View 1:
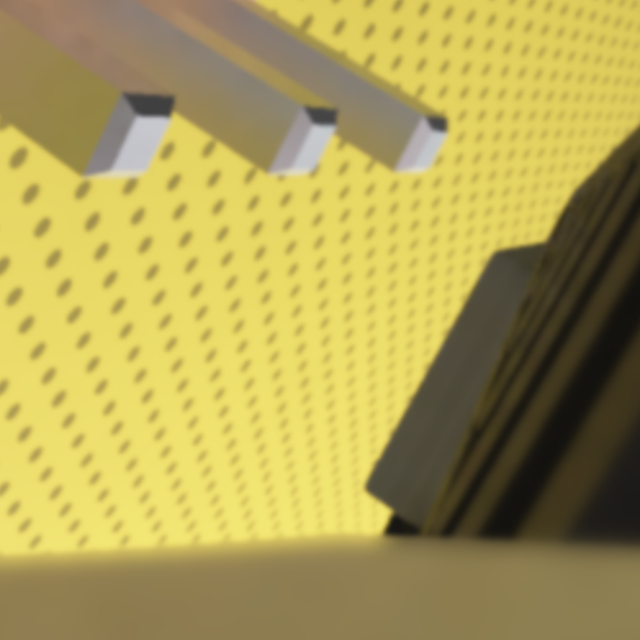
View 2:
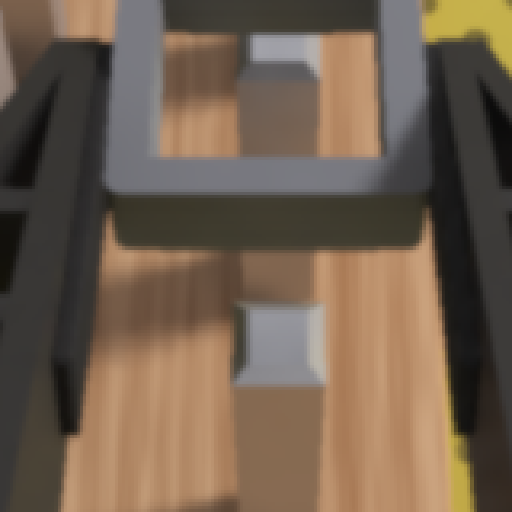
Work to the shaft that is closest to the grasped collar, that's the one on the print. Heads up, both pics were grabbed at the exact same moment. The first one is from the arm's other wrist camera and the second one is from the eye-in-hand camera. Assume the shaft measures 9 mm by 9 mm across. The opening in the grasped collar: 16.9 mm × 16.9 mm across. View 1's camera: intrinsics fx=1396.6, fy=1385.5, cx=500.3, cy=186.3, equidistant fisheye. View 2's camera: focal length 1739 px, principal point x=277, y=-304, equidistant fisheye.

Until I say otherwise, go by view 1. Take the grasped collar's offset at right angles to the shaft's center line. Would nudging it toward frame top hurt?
Yes
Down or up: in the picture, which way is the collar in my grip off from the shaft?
up
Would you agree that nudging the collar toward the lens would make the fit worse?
No
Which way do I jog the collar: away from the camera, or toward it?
toward
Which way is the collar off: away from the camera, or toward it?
away
